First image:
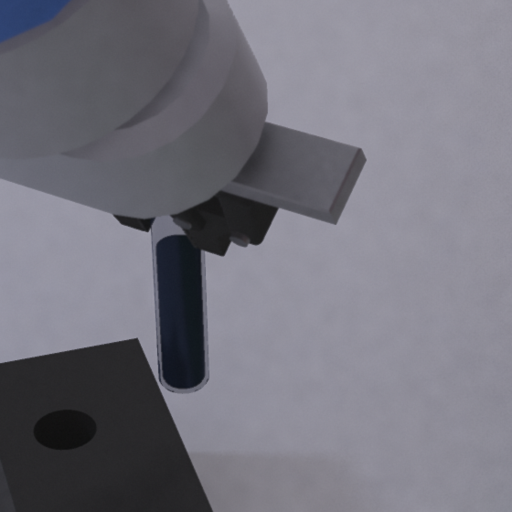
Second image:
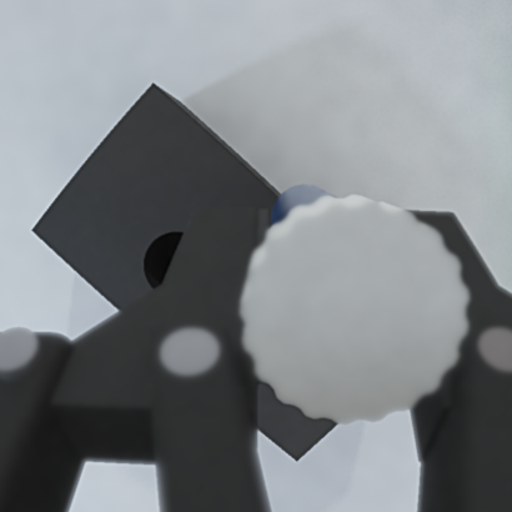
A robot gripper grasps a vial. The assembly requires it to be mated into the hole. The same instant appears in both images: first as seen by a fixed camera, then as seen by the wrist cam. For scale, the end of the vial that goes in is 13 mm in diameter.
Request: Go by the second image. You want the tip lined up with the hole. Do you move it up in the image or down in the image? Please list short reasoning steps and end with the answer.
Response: Tip at (304, 216), hole at (177, 266)
Gap along the axis ≈ 18.4 mm
Pushed straight in, it lands at (299, 208)
Its miss has a component of 56.5 px up in the image
Scale that way ≈ 4.22 px/mm
Offset = 56.5 / 4.22 = 13.4 mm
=> down
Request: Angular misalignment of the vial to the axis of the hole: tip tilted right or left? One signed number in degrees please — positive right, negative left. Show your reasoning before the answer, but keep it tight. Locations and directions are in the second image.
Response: Tip at (304, 216)
50 mm back along its center line: (327, 259)
If it were straight, that would be at (334, 259)
The difference has a component of 7.2 px left
At about 8.89 px/mm, that's 7.2 / 8.89 = 0.8 mm
Its tail end leans asin(0.8 / 50) = 1° that way, so its tip points right
=> 1
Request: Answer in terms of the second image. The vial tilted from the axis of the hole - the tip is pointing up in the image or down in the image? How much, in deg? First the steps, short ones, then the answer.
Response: Tip at (304, 216)
50 mm back along its center line: (327, 259)
If it were straight, that would be at (334, 259)
The difference has a component of 0.3 px down in the image
At about 8.82 px/mm, that's 0.3 / 8.82 = 0.0 mm
Its tail end leans asin(0.0 / 50) = 0° that way
=> 0°
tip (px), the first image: (184, 379)
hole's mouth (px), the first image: (65, 429)
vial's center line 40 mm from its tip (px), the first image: (178, 249)
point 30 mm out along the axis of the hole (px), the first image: (58, 337)
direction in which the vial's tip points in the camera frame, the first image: [0.02, 0.85, 0.52]
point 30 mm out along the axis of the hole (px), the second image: (152, 295)
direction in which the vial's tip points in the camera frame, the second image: [0.00, -0.27, 0.96]
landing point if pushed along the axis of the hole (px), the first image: (185, 435)
